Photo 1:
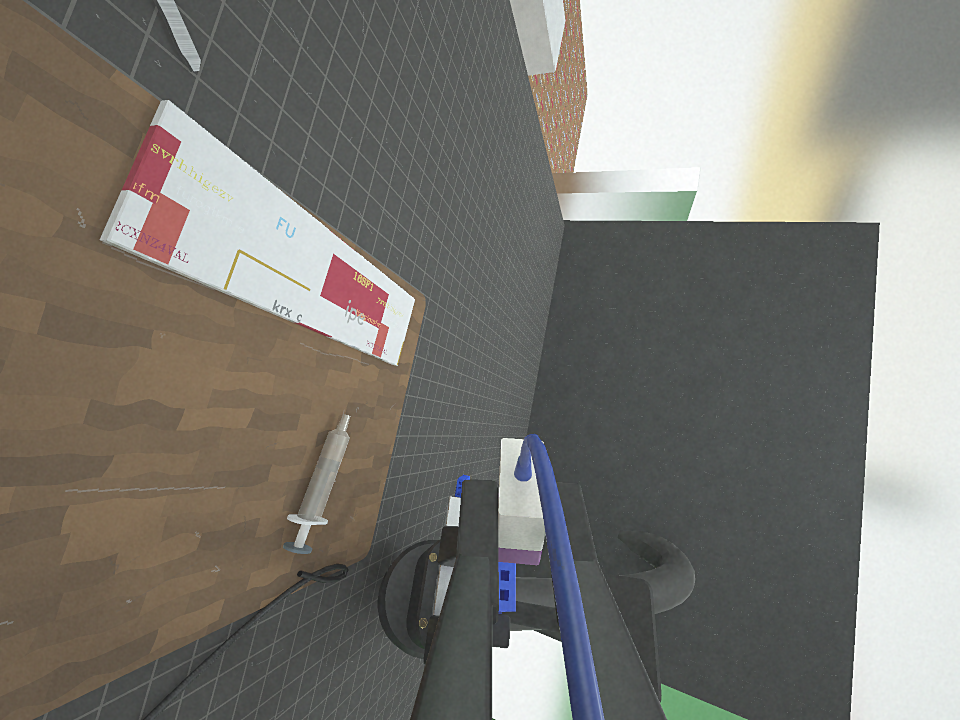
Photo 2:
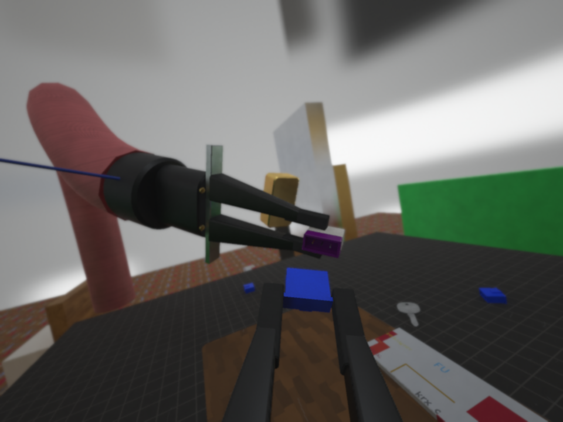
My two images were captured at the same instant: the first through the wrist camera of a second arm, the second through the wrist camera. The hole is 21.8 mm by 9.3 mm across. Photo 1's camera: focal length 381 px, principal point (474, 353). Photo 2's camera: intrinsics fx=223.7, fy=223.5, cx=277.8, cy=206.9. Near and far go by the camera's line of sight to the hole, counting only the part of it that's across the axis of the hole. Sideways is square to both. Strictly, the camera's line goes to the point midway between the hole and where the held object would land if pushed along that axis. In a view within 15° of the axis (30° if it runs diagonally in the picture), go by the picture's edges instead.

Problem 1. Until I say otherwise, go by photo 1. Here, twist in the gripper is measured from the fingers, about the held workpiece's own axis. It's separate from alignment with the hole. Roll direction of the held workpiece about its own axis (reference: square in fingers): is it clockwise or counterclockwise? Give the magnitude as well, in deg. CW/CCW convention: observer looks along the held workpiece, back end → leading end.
1.7° clockwise
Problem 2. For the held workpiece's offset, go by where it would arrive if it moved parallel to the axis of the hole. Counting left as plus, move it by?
-2.2 mm
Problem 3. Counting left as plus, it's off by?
2.2 mm
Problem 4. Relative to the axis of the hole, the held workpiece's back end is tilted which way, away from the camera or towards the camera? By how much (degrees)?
17.0° away
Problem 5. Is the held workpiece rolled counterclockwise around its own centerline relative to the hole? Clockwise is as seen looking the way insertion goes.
No
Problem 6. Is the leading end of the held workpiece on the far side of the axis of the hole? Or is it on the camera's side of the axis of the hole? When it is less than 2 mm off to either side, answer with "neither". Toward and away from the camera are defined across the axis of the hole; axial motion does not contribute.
neither
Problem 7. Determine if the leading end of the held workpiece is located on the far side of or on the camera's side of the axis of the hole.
Camera's side
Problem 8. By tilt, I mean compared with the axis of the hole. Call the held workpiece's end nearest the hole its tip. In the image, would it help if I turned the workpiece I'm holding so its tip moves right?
No
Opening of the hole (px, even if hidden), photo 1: (517, 522)
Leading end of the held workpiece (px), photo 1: (504, 575)
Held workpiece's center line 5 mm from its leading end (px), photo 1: (500, 576)
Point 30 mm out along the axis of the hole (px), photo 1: (511, 569)
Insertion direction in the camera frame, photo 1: [0.00, -0.81, -0.58]
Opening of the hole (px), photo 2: (320, 246)
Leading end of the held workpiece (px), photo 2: (306, 274)
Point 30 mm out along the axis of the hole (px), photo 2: (309, 267)
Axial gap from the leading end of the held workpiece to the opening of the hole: 34.1 mm
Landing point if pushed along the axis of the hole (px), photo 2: (319, 248)
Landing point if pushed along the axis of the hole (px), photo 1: (509, 523)
